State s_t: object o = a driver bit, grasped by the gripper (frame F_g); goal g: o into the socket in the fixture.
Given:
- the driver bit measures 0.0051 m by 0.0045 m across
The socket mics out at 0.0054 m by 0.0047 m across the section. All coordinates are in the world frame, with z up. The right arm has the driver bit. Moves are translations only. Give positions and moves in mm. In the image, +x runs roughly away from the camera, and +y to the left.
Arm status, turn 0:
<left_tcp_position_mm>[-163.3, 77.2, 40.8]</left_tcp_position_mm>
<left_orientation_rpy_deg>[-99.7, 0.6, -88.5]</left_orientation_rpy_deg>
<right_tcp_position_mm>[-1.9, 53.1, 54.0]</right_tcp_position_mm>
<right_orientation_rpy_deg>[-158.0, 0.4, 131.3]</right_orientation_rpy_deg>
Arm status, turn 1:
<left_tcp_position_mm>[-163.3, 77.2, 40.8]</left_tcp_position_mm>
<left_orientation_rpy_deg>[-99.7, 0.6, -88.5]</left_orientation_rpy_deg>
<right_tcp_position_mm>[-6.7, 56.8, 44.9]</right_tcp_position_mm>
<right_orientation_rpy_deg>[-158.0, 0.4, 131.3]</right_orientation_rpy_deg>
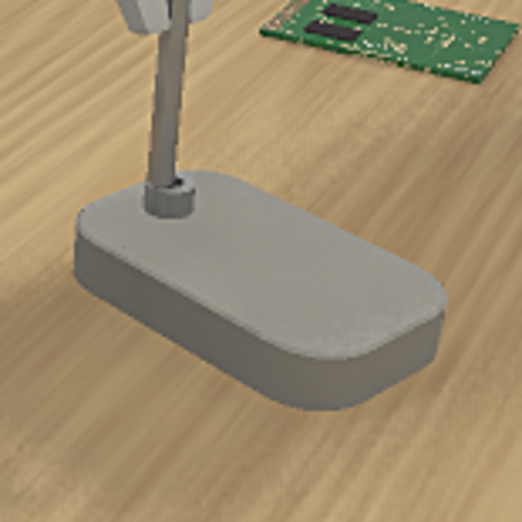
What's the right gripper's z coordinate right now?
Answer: 44.9
